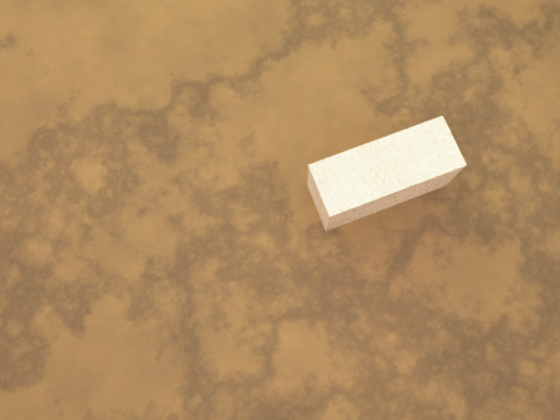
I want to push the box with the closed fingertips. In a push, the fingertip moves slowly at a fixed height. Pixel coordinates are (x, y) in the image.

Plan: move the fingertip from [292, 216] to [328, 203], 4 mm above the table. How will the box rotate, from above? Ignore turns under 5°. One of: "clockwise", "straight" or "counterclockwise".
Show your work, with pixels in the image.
In the image, it goes mostly right.
The center of mass is at [381, 176]. Projected to the push's height, it's at [377, 184].
The push's line passes through the center of mass.
Pushing right, through the center of mass, slides it with almost no turn.
Answer: straight
